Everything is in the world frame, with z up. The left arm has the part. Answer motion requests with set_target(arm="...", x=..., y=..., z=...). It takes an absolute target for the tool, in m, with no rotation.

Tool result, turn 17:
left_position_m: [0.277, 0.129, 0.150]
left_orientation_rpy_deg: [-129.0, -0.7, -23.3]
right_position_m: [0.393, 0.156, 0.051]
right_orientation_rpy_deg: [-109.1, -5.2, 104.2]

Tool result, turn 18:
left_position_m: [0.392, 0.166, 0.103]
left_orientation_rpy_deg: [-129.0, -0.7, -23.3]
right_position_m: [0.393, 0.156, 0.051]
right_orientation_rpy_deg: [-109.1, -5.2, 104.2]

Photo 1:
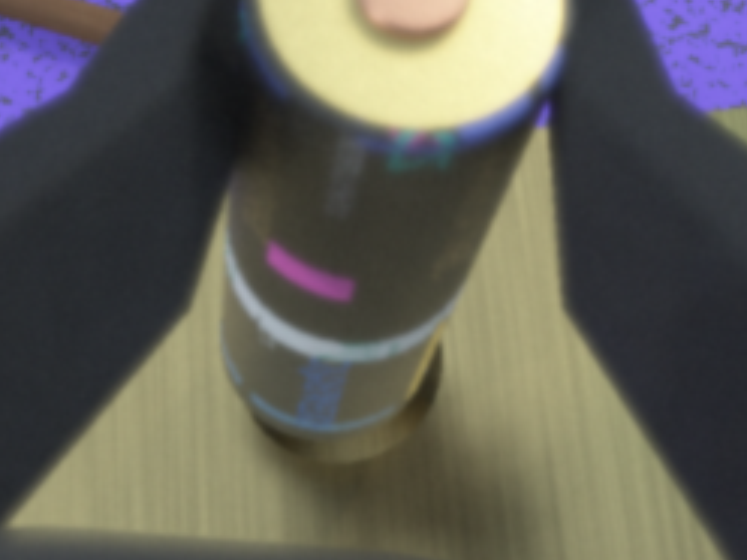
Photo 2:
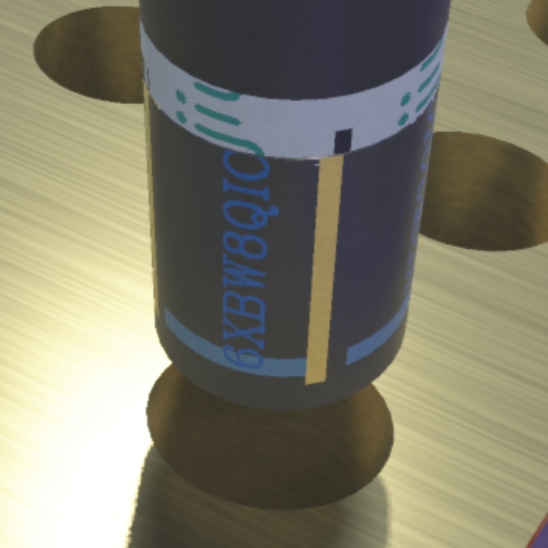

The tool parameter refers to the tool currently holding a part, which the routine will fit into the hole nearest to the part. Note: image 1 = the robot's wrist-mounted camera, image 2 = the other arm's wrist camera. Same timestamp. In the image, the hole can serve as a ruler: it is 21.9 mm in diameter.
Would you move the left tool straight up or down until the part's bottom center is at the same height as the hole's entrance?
set_target(arm="left", x=0.392, y=0.166, z=0.092)
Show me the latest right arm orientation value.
[-109.1, -5.2, 104.2]
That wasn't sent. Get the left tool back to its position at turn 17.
set_target(arm="left", x=0.277, y=0.129, z=0.150)
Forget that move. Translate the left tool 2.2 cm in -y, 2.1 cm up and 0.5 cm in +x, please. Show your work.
Now at [0.392, 0.166, 0.103]
Move by [0.005, -0.022, 0.021]
x: 0.392 + 0.005 = 0.397
y: 0.166 - 0.022 = 0.144
z: 0.103 + 0.021 = 0.124
Answer: set_target(arm="left", x=0.397, y=0.144, z=0.124)
